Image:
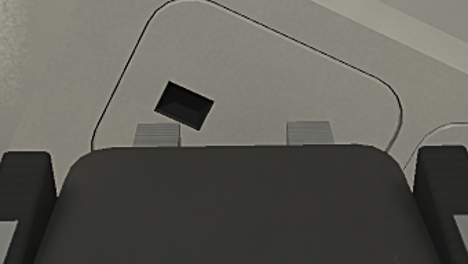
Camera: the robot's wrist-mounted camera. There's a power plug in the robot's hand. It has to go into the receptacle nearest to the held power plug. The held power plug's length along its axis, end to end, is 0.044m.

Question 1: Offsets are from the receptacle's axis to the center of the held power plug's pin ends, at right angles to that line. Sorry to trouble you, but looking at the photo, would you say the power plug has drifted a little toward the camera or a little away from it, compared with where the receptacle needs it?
toward

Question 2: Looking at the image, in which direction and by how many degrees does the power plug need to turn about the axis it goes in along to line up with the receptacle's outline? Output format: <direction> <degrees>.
clockwise 27

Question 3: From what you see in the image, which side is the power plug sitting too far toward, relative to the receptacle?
The left

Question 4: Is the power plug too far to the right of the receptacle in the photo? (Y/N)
N

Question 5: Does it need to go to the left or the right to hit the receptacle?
right
